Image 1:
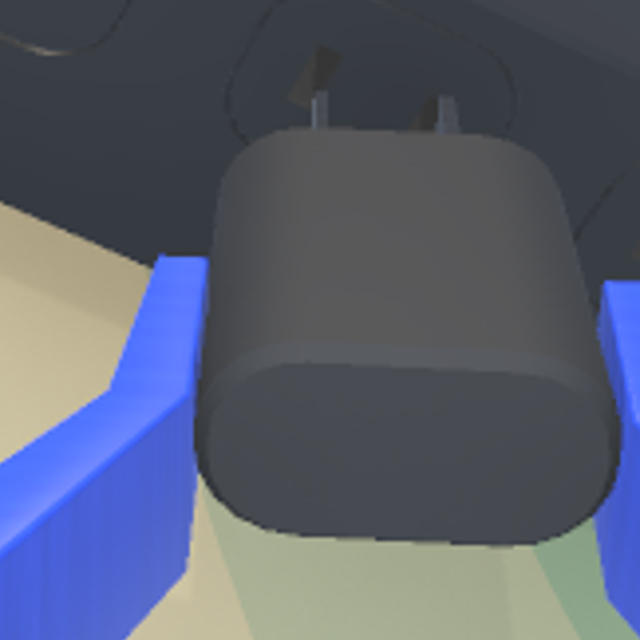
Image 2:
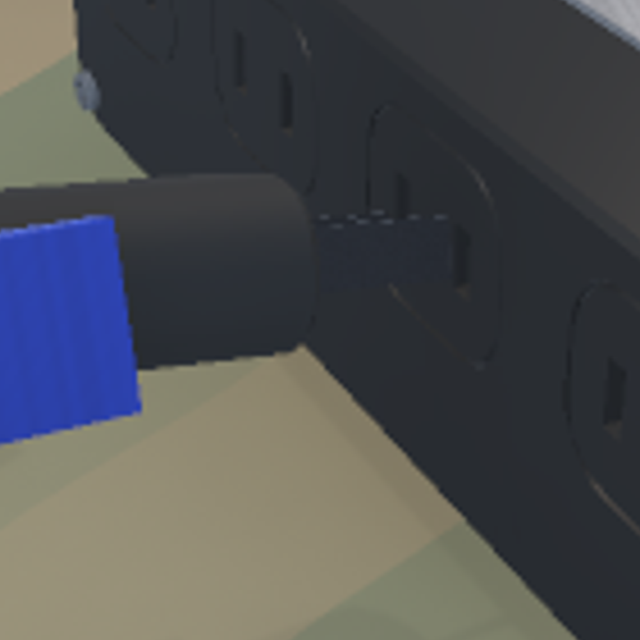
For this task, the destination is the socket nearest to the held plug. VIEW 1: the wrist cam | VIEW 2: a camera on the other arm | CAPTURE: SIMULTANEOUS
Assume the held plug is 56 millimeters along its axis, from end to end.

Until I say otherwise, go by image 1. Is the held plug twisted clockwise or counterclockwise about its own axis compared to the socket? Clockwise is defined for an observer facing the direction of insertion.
counterclockwise
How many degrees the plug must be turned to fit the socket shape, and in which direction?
24° clockwise
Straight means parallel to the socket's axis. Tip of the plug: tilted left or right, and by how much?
Left by 3°
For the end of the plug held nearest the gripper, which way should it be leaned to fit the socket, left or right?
left
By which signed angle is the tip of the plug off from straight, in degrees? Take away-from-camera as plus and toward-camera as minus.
+9°
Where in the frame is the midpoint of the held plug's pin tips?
x=381, y=120
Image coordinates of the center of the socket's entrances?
x=370, y=102
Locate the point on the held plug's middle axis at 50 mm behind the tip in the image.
x=404, y=408
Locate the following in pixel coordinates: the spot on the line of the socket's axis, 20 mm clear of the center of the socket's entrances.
x=363, y=222
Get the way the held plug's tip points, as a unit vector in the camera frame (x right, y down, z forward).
[0.04, -0.34, 0.94]
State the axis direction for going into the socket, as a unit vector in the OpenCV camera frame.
[0.10, -0.48, 0.87]
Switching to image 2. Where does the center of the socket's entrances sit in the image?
x=431, y=234
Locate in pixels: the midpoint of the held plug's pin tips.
x=418, y=245
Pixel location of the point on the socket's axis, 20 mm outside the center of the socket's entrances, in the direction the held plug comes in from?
x=256, y=280
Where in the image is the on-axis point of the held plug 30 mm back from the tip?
x=146, y=270
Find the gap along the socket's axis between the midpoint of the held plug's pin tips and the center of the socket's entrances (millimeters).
2.3 mm
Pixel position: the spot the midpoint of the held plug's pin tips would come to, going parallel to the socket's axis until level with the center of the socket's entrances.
x=437, y=239
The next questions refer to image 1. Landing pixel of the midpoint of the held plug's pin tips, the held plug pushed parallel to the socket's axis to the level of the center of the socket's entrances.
x=382, y=107
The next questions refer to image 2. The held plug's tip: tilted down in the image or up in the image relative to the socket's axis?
down
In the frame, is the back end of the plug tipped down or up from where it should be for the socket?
up
